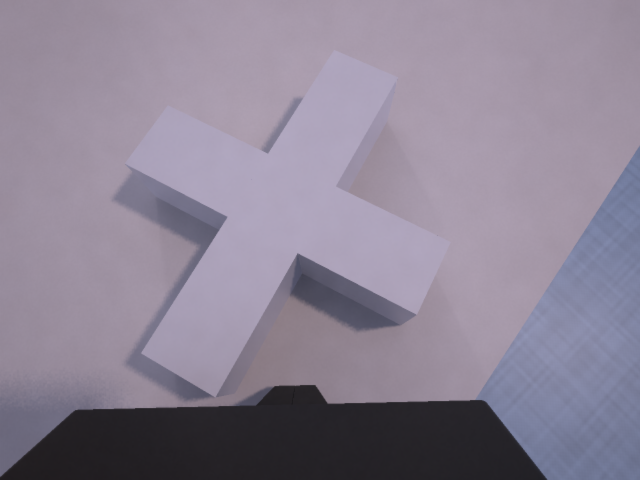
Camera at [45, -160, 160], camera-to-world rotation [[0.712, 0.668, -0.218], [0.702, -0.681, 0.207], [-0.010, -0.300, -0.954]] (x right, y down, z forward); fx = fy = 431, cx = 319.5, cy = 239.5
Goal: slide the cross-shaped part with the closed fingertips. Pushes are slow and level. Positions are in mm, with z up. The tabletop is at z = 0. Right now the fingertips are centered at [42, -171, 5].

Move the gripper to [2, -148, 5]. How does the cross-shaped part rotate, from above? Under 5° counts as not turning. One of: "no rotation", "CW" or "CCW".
CW

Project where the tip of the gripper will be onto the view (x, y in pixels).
[265, 264]

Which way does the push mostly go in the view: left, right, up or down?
up

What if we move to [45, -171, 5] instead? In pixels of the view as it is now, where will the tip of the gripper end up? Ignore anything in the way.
[302, 398]
